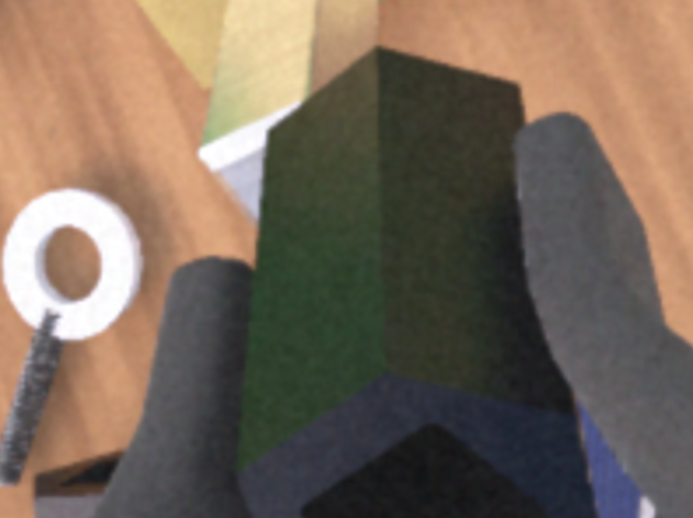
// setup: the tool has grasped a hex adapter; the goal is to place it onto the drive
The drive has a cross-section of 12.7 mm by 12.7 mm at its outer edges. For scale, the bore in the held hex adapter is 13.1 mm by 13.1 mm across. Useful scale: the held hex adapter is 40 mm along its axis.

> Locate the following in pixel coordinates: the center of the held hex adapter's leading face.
(406, 163)

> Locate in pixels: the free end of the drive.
(285, 182)

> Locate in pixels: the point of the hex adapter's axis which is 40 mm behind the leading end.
(424, 511)

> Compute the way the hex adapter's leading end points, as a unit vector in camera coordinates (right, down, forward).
[-0.03, -0.46, 0.88]

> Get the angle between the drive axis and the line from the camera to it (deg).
38.0°

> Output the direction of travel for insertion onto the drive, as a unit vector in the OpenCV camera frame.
[0.00, -0.46, 0.89]

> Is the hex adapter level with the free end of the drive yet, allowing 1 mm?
Yes

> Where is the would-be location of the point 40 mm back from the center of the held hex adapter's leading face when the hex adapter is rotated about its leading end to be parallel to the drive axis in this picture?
(408, 510)

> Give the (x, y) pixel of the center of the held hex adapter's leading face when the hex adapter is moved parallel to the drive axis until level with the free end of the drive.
(406, 157)

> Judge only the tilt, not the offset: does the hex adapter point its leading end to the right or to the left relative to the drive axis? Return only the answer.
Left

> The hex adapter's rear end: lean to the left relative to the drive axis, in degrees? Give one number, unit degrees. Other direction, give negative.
-1.6

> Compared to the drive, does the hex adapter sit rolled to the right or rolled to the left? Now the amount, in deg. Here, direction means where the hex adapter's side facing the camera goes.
Left, 11.6°

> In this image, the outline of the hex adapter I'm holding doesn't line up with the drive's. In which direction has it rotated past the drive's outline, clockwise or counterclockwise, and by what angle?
Counterclockwise, 11.6°.

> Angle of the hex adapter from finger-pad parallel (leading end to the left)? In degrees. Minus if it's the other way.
1.4

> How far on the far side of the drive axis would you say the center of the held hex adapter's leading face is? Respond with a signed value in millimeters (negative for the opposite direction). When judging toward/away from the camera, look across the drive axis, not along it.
-3.7

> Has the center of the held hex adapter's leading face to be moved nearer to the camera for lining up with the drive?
No
